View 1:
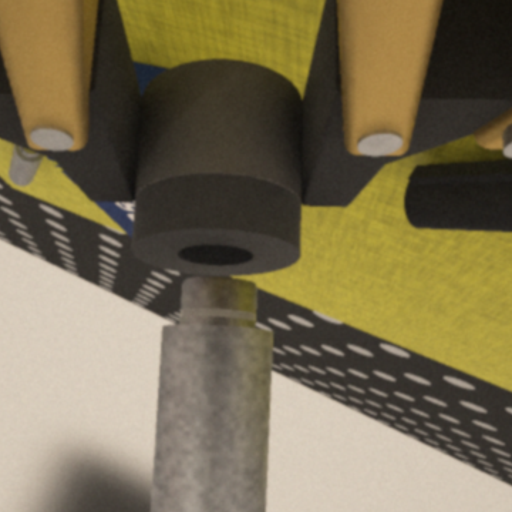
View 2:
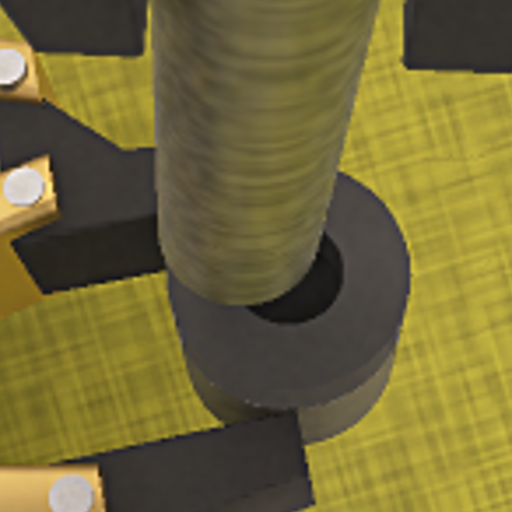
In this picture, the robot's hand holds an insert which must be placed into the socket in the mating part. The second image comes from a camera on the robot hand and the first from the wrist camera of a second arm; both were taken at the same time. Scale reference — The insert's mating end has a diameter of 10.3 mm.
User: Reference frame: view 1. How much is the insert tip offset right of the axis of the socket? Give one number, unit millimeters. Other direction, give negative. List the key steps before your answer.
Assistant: Leading end at (219, 282), socket at (215, 255)
Gap along the axis ≈ 5.2 mm
Pushed straight in, it lands at (221, 246)
Its miss has a component of 5.4 px right
Scale that way ≈ 6.96 px/mm
Offset = 5.4 / 6.96 = 0.8 mm
Final answer: 0.8
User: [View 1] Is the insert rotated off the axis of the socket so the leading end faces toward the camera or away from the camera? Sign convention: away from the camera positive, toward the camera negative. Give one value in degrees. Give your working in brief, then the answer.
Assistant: If it were straight, the insert would be seen about 77° from end-on
It's seen about 81° from end-on
Its tail end leans 81 - 77 = 4° away from the camera, so its leading end points toward the camera
Final answer: -4
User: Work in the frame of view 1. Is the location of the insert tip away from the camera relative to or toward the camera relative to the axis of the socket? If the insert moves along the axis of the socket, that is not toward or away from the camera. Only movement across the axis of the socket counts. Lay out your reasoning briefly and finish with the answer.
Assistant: View 1: leading end at (219, 282), socket at (215, 255)
View 2: leading end at (236, 254), socket at (288, 271)
Let g be the gap along the axis, d the offset away from view 1's camera, and s the offset to the right in view 1
s ≈ 0.8 mm
In view 1 it looks 3.7 mm out along the axis: 0.96 g + 0.27 d = 3.7
In view 2 it looks -5.0 mm across the axis (right is positive): 0.99 d - 0.17 s = -5.0
Solving: g = 5.2 mm, d = -4.9 mm
Final answer: toward
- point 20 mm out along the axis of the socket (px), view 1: (210, 392)
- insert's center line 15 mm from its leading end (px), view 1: (214, 392)
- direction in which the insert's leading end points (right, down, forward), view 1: [0.06, -0.99, 0.11]
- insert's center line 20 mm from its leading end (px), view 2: (245, 168)
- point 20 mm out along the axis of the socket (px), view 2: (287, 191)
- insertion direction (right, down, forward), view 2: [0.03, 0.34, 0.94]
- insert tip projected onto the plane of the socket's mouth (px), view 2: (238, 272)
